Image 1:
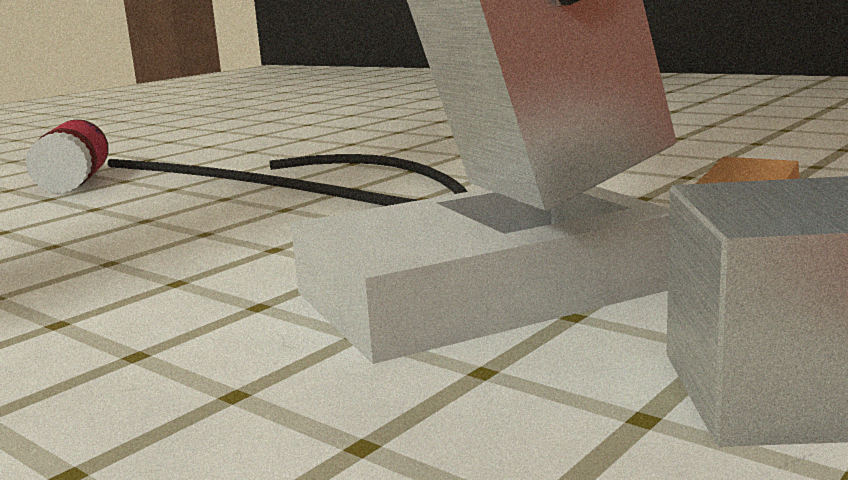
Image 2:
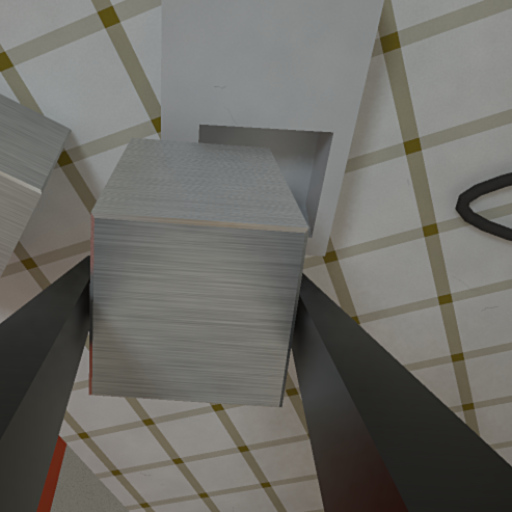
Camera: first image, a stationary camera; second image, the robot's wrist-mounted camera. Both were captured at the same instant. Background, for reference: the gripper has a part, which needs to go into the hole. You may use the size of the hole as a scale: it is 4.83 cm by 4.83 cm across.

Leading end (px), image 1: (568, 166)
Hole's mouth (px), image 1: (529, 205)
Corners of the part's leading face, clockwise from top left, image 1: (473, 184), (585, 128), (673, 145), (546, 211)
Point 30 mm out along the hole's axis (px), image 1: (527, 118)
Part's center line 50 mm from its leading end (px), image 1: (522, 11)
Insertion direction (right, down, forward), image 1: [0.06, 0.96, 0.29]
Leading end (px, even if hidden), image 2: (195, 207)
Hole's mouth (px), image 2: (259, 184)
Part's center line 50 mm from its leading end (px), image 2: (193, 265)
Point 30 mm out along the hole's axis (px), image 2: (263, 232)
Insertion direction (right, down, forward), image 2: [0.04, -0.59, 0.80]
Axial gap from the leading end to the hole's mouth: 18 mm
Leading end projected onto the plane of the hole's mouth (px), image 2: (197, 180)
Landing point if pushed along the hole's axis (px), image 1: (569, 220)
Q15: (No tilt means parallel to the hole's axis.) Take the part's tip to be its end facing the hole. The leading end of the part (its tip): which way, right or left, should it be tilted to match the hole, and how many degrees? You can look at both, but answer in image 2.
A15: Right, 3°
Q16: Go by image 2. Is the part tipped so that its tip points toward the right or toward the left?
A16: Its tip points toward the left.
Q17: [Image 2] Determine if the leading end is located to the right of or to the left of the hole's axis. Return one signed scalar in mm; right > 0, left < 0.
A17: -24
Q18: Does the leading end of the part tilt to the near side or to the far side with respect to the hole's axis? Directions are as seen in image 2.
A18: Far side
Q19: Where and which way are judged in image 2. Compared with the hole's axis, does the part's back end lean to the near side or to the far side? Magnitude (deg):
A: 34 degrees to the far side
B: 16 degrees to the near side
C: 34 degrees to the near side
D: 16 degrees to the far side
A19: B
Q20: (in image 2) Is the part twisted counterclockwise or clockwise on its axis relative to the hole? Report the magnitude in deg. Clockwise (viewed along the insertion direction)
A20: Clockwise, 1 degree
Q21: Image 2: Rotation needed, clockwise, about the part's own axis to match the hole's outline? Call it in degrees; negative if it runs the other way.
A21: -1
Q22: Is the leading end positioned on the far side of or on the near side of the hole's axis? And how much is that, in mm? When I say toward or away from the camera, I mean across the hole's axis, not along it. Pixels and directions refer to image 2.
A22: Near side, 2 mm
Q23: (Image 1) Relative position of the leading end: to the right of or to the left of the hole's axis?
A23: Right
